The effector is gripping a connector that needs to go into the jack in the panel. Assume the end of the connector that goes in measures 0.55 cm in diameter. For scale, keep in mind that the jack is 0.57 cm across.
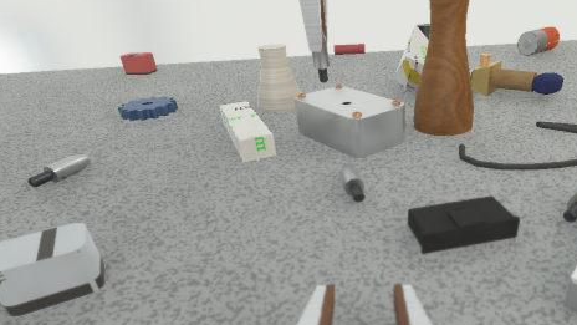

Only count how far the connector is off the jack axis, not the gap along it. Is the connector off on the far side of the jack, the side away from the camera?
Yes

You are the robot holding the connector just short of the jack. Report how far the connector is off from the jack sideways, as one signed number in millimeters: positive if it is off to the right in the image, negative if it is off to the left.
-12.9 mm

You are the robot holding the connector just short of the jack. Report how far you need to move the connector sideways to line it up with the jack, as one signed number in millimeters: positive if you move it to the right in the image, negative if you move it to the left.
+12.9 mm

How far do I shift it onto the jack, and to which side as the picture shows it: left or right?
12.9 mm to the right
